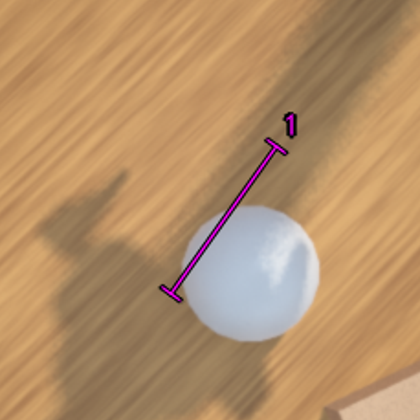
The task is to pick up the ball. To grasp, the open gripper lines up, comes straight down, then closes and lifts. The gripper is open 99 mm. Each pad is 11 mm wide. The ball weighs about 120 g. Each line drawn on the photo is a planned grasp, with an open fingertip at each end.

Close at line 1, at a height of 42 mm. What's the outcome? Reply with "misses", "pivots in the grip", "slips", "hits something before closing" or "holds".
slips
